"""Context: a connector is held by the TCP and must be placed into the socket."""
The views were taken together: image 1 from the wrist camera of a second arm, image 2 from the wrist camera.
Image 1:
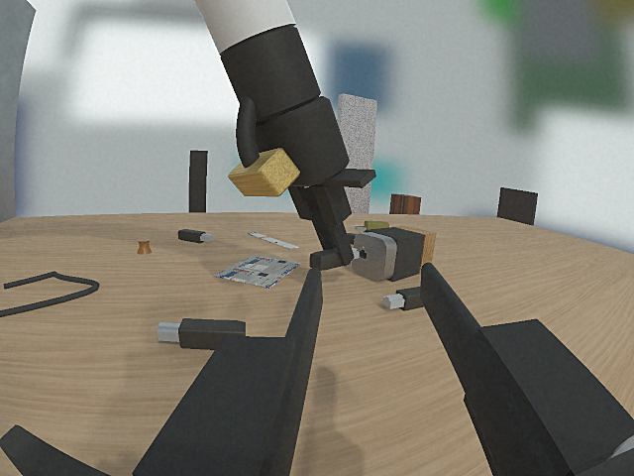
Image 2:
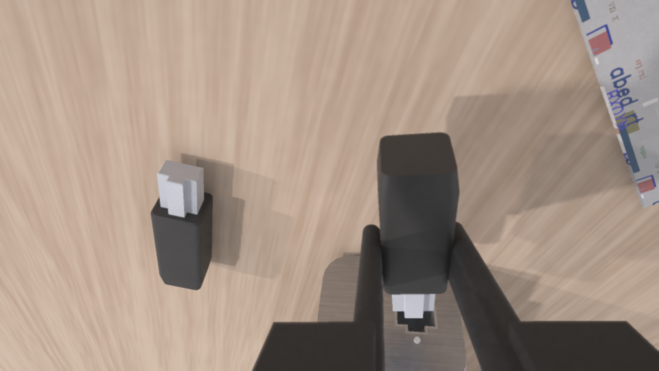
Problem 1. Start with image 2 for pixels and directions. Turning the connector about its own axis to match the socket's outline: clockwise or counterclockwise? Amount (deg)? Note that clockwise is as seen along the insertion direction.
Clockwise, 2°
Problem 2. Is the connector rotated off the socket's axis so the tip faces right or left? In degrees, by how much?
Right, 5°
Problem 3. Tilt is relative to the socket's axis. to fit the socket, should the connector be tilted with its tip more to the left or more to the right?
left
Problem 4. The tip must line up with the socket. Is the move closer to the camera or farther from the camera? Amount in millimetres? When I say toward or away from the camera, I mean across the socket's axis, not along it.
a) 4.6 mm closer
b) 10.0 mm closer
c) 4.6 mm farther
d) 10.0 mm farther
c
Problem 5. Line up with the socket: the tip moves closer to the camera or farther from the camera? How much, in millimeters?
Farther, 4.6 mm
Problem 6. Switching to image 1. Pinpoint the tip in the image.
(354, 253)
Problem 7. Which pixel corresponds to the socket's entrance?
(362, 254)
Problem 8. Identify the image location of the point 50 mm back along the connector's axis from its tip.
(319, 261)
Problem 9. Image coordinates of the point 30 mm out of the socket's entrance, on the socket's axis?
(342, 258)
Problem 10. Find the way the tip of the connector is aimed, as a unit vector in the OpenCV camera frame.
[0.74, -0.10, 0.67]
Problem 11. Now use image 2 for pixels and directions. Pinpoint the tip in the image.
(412, 301)
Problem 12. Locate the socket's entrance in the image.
(415, 315)
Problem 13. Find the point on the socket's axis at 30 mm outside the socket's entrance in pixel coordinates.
(426, 260)
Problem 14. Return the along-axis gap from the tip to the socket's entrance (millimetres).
15.1 mm
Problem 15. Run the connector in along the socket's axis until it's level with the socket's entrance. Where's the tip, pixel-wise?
(407, 326)
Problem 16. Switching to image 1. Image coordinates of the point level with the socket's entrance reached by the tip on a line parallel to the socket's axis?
(364, 251)
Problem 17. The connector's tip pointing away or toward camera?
away
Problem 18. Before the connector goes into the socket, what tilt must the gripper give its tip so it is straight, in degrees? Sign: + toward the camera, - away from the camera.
+4°
